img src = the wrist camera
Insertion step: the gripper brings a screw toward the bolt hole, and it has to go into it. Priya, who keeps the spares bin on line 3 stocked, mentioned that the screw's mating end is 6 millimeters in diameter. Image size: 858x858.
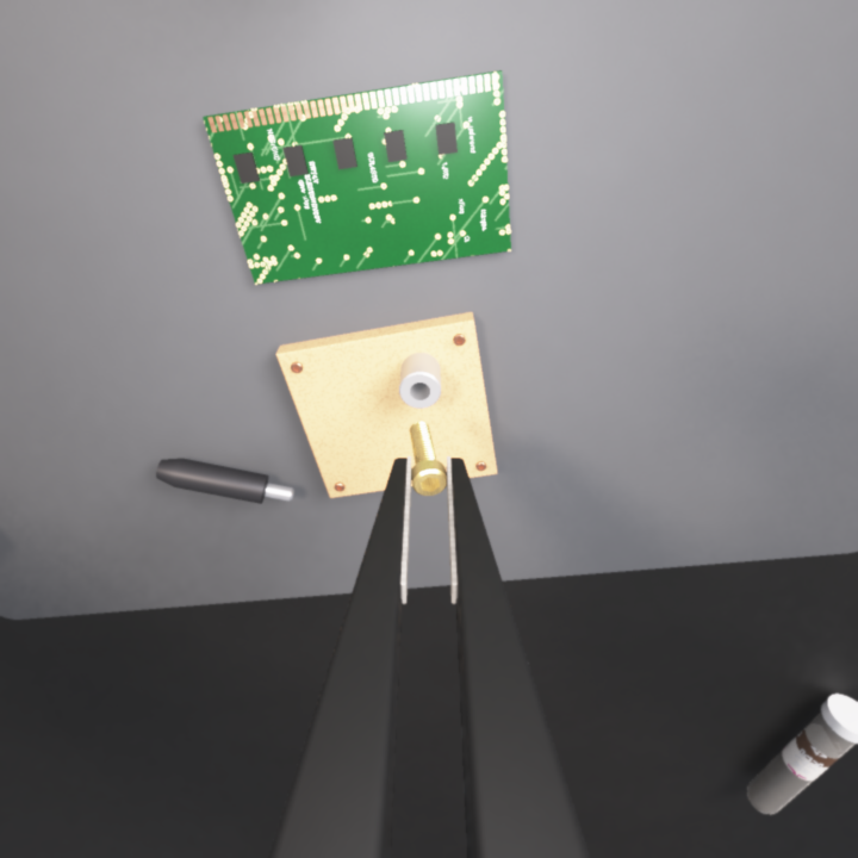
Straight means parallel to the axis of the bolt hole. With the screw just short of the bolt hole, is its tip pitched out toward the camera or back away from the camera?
Out toward the camera
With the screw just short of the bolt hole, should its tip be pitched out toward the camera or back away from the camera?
Back away from the camera
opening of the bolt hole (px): [420, 391]
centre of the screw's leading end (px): [419, 429]
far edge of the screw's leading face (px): [419, 437]
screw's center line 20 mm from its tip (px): [428, 476]
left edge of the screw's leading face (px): [409, 429]
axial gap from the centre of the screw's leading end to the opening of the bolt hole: 18.0 mm
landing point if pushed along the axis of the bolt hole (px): [420, 397]
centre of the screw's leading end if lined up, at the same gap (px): [419, 423]
